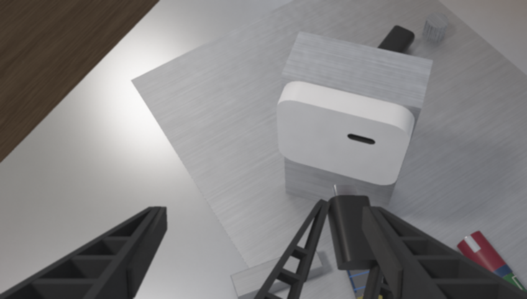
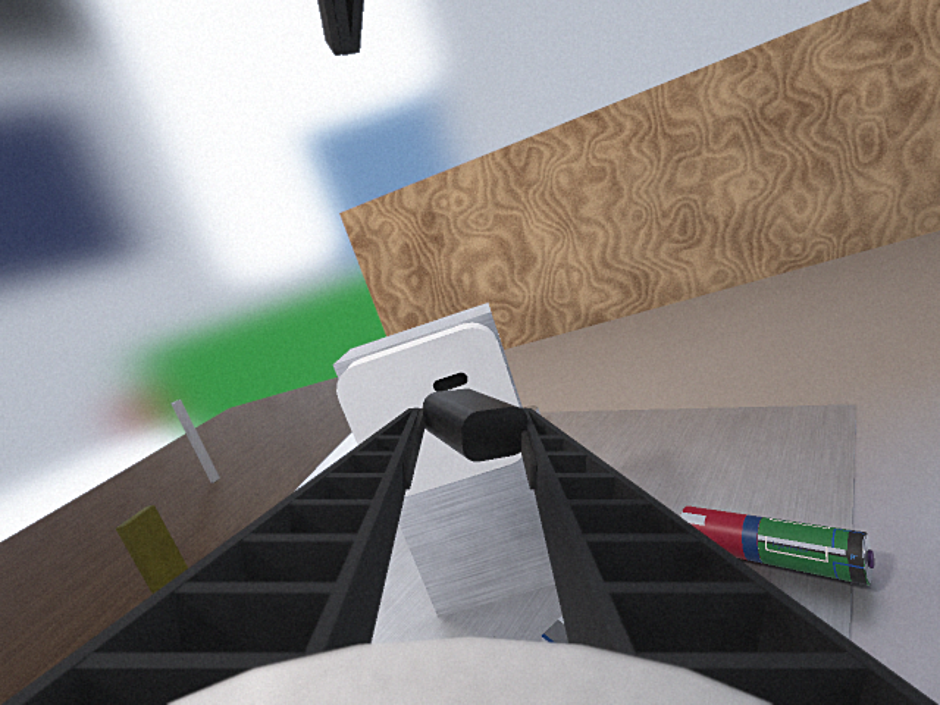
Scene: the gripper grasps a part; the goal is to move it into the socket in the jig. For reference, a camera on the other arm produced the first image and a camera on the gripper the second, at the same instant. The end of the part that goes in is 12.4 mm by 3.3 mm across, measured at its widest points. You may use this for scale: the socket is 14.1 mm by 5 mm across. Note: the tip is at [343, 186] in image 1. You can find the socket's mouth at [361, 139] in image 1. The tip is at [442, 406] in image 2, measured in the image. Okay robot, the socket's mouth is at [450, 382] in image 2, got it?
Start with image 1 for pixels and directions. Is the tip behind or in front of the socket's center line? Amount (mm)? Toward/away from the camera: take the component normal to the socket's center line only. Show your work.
Image 1: tip at [343, 186], socket at [361, 139]
Image 2: tip at [442, 406], socket at [450, 382]
Let g be the gap along the axis, d the offset away from image 1's camera, and s the offset to the right in image 1
s ≈ -1.5 mm
In image 1 it looks 23.9 mm out along the axis: 0.84 g + 0.54 d = 23.9
In image 2 it looks 8.3 mm out along the axis: 0.29 g + 0.88 d - 0.38 s = 8.3
Solving: g = 28.9 mm, d = -0.8 mm
So: 0.8 mm in front

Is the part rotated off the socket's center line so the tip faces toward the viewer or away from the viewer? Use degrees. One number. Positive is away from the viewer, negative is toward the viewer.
0

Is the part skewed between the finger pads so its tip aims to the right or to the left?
left

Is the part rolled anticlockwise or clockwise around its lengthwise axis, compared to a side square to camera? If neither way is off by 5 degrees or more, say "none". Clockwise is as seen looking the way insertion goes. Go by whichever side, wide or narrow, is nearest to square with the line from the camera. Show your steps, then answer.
Across its tip, its midline runs from [332, 185] to [354, 186]
Square to the camera, that would run from [332, 188] to [355, 183]
So it's rolled about 28° clockwise
So: clockwise

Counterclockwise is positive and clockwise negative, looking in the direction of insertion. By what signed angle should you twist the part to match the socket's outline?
+19°

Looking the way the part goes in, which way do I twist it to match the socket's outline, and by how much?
Counterclockwise, 19°

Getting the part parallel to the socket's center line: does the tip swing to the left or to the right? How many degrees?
26 degrees right

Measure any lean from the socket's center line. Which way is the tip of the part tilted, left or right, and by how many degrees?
Left, 26 degrees
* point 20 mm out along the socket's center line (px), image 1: [351, 172]
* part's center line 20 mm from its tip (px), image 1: [352, 224]
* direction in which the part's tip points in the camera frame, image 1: [-0.11, -0.85, 0.51]
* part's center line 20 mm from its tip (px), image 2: [466, 418]
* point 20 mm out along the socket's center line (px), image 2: [448, 398]
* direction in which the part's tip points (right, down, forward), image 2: [-0.42, -0.09, 0.90]
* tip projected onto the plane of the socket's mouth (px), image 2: [446, 382]
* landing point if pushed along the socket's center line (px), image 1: [358, 137]

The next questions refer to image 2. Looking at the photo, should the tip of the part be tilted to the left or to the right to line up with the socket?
To the right.

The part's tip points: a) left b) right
a
